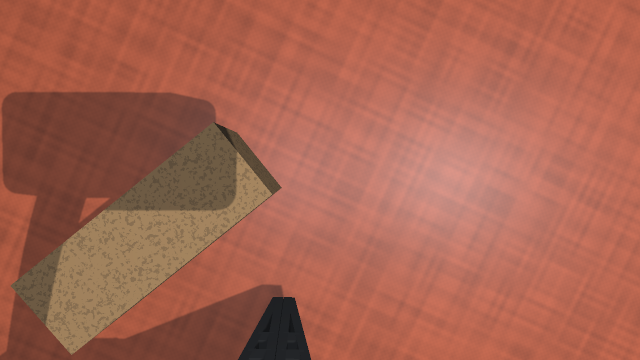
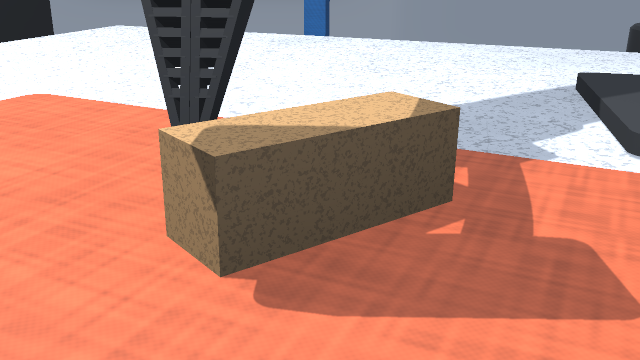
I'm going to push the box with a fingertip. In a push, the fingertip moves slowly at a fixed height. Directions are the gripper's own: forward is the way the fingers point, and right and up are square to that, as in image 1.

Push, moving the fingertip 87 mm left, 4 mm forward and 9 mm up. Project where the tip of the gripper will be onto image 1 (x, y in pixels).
(64, 276)

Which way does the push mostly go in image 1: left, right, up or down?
left

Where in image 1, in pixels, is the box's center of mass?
(164, 230)

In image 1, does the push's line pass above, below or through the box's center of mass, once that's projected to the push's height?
Below it

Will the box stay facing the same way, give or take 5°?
No.

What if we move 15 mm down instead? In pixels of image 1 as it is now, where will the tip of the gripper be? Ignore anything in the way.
(284, 330)
